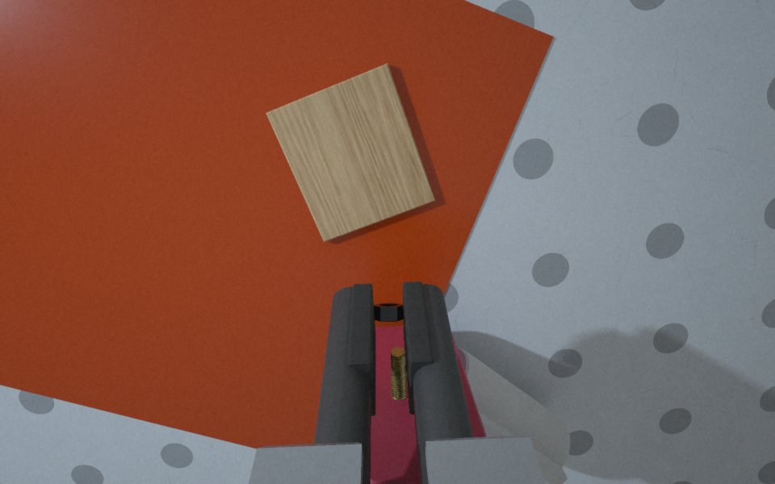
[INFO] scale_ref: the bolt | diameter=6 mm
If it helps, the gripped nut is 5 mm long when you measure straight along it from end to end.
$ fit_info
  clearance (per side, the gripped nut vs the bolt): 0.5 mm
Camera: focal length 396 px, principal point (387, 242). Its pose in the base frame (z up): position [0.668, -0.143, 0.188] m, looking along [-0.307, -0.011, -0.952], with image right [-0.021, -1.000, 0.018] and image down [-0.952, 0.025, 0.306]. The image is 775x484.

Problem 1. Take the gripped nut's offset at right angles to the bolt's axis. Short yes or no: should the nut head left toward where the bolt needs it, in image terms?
No

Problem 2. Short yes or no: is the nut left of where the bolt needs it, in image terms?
Yes
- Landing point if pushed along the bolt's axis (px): (389, 354)
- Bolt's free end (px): (398, 351)
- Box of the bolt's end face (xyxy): [390, 347, 406, 356]
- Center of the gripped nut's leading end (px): (388, 319)
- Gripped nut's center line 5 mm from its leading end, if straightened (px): (388, 306)
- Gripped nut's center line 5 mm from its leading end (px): (388, 305)

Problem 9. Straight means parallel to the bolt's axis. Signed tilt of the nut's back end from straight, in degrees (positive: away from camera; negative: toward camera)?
+18.9°

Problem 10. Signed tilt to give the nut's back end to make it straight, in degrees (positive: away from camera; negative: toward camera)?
-18.9°

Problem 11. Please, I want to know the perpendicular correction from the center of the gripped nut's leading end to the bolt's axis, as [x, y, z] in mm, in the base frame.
[0.0, -3.3, -2.1]

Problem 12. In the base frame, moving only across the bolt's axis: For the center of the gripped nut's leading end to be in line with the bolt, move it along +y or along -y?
-y

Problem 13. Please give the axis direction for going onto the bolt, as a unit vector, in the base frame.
[-1.00, 0.00, 0.00]

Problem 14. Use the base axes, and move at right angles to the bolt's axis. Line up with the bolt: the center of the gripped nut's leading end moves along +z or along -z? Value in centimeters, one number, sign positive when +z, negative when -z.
-0.2
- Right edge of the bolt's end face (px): (406, 351)
